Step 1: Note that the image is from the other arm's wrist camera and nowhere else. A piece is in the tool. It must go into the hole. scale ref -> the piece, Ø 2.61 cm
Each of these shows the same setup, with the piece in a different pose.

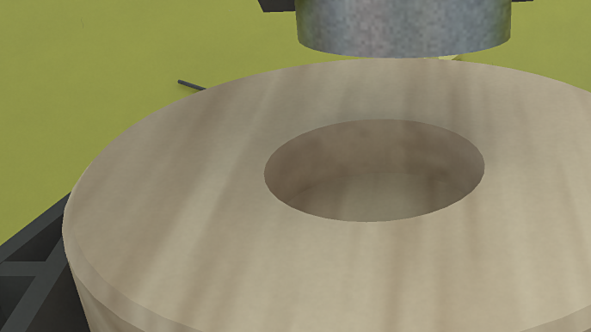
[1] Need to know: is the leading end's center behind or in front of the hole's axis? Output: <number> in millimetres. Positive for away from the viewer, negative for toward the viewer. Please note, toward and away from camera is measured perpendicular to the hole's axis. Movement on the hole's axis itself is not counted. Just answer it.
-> +9.3
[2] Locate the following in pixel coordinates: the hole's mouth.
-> x=375, y=164
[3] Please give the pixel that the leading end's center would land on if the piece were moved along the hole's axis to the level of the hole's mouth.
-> x=407, y=130
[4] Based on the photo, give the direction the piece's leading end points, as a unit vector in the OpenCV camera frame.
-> [0.01, 0.90, 0.44]

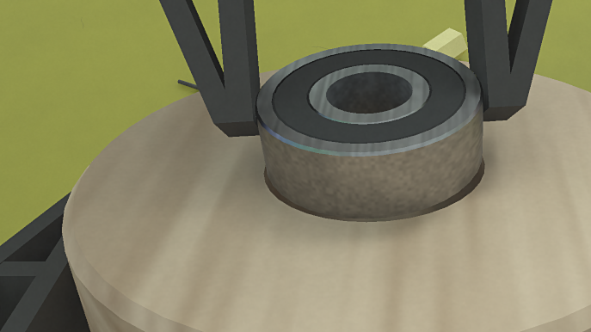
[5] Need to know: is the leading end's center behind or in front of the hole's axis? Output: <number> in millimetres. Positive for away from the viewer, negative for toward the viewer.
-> 0.0
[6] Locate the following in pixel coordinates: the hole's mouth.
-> x=375, y=164
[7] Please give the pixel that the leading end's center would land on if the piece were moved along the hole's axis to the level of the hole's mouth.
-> x=375, y=164
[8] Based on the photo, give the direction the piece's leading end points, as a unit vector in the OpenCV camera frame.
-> [0.02, 0.77, 0.64]

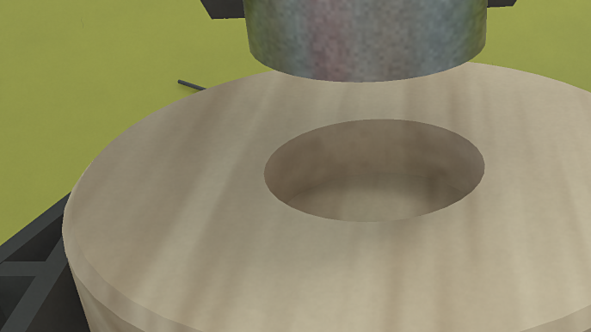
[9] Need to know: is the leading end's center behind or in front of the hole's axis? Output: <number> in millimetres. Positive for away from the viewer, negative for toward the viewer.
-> 0.0
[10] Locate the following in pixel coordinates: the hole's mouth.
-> x=375, y=164
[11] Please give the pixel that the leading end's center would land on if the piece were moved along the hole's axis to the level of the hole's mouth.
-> x=375, y=164
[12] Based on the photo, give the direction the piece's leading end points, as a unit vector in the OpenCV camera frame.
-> [0.00, 0.83, 0.55]

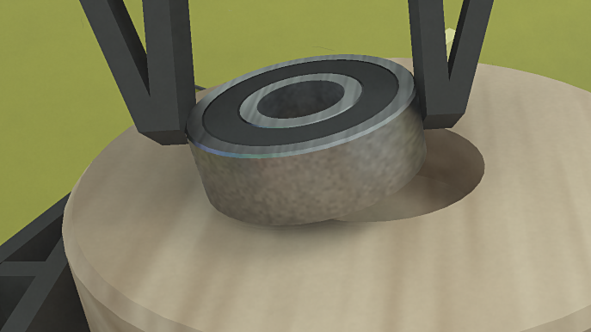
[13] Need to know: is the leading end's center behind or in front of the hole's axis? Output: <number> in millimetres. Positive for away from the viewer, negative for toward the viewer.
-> -2.2
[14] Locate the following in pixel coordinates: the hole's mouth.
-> x=375, y=164
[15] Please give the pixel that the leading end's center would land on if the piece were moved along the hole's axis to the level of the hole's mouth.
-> x=318, y=176
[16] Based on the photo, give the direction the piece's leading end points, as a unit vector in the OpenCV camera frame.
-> [0.12, 0.81, 0.57]

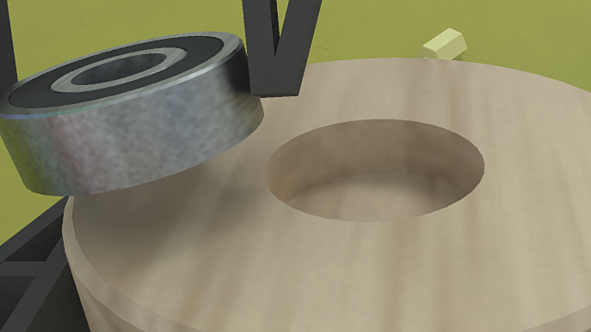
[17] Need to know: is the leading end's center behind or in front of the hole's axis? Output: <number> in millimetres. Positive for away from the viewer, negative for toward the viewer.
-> -1.1
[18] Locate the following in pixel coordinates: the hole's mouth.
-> x=375, y=164
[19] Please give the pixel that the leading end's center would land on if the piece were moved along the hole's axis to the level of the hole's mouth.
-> x=159, y=193
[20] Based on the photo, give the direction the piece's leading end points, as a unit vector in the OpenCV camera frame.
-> [0.17, 0.86, 0.48]

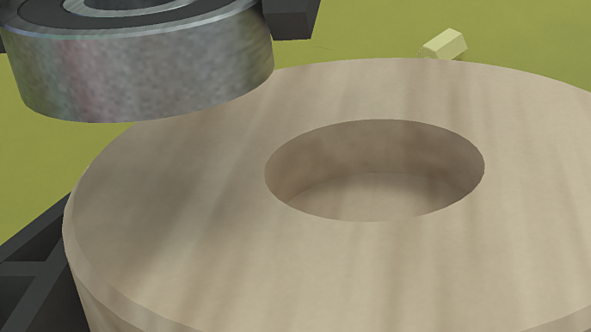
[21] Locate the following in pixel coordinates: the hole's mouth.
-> x=375, y=164
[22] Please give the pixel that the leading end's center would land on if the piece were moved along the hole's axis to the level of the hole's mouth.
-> x=175, y=181
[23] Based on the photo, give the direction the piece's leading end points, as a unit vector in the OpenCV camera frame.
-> [0.02, 0.84, 0.54]

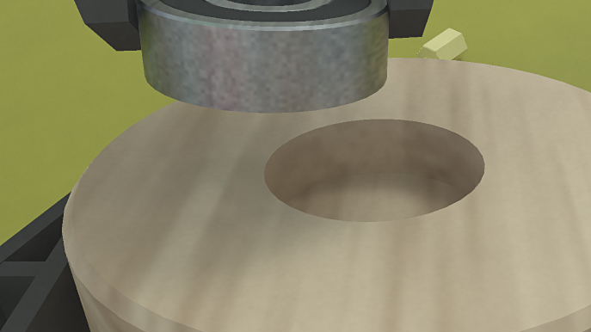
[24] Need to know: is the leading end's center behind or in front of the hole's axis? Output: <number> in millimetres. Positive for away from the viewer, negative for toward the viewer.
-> -0.3
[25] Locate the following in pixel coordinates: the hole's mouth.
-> x=375, y=164
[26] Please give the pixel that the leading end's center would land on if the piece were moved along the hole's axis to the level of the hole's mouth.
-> x=282, y=172
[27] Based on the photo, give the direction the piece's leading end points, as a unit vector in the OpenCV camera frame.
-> [-0.07, 0.86, 0.50]
